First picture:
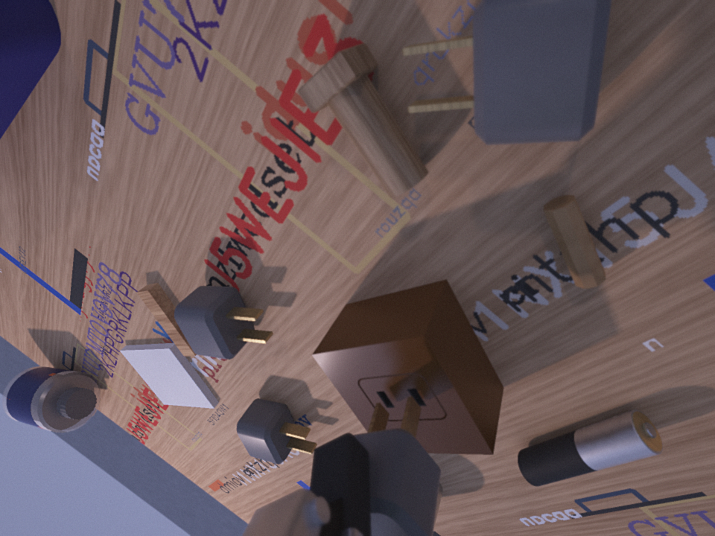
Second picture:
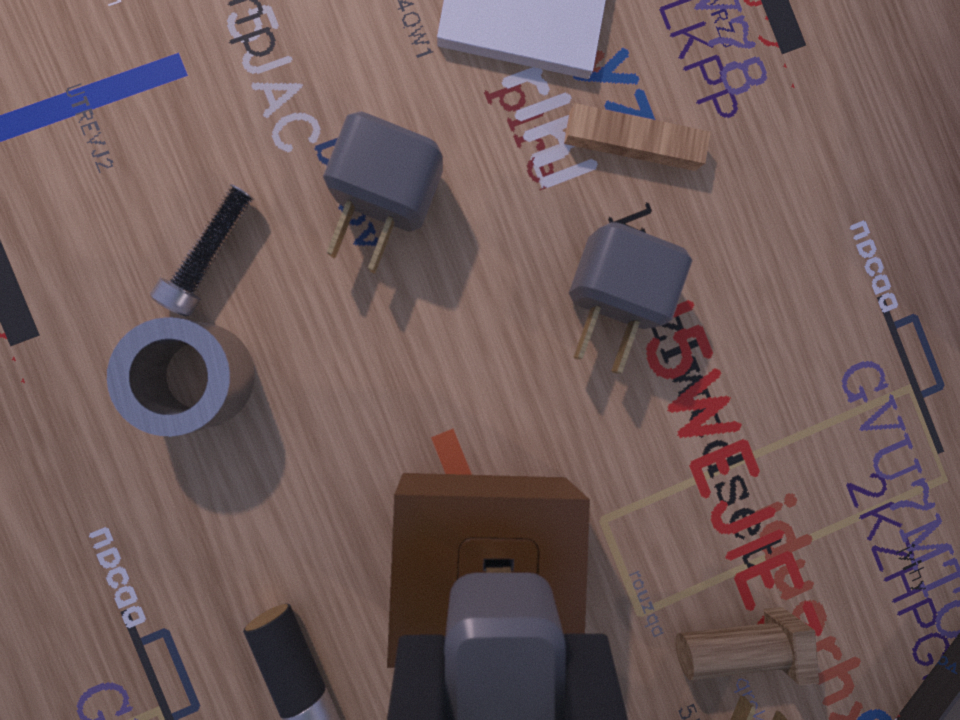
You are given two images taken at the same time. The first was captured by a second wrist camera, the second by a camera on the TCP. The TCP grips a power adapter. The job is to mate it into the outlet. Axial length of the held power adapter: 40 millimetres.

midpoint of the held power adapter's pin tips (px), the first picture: (398, 404)
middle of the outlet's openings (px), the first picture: (400, 398)
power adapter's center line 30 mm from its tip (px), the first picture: (376, 493)
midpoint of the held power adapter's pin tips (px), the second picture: (498, 593)
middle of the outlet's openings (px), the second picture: (497, 588)
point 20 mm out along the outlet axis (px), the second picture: (505, 623)
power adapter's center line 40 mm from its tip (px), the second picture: (505, 698)
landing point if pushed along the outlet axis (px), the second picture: (497, 589)
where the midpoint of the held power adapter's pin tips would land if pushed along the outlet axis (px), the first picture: (401, 398)
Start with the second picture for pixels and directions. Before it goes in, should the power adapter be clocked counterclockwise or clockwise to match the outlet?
clockwise
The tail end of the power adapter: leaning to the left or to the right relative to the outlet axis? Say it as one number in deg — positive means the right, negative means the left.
-5
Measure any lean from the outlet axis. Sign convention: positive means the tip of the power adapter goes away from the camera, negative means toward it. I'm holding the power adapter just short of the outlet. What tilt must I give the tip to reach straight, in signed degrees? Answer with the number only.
4
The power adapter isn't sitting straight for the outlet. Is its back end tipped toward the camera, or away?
Away
